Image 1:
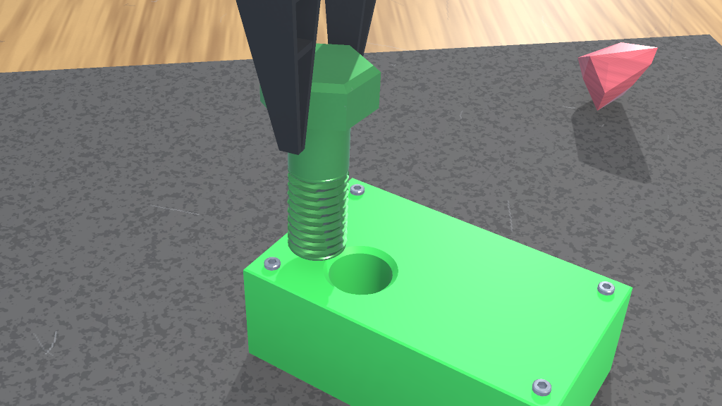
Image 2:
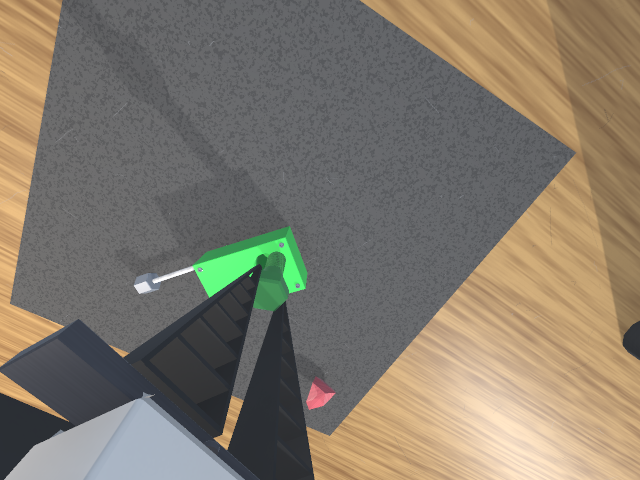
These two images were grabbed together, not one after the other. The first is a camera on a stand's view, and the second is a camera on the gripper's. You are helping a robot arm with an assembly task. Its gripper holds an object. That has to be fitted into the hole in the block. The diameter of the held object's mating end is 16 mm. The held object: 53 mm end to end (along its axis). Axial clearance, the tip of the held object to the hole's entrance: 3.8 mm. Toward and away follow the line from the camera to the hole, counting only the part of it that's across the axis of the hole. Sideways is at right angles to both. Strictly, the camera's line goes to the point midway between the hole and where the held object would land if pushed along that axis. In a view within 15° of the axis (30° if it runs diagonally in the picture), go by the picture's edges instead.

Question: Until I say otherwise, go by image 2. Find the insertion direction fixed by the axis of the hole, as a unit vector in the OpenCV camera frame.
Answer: [0.03, -0.34, 0.94]
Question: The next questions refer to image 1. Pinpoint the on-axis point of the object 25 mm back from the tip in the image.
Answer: (318, 164)
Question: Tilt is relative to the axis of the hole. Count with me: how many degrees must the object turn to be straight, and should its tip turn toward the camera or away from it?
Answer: 3 degrees, away from the camera.
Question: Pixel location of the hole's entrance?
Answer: (360, 269)
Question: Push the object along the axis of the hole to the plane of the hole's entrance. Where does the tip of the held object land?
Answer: (317, 255)
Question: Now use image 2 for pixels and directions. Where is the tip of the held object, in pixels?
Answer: (276, 259)
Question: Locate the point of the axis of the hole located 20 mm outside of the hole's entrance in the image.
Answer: (259, 274)
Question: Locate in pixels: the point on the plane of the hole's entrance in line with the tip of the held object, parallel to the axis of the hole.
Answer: (277, 257)
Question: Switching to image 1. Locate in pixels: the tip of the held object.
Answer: (317, 244)
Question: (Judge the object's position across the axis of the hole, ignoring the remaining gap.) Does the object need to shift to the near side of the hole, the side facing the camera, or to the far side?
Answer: near
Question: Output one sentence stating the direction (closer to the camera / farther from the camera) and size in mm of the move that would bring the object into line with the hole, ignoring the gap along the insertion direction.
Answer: Move it 6 mm closer to the camera.
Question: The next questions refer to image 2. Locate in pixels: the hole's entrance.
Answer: (264, 263)
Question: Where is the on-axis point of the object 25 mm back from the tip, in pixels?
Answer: (272, 274)
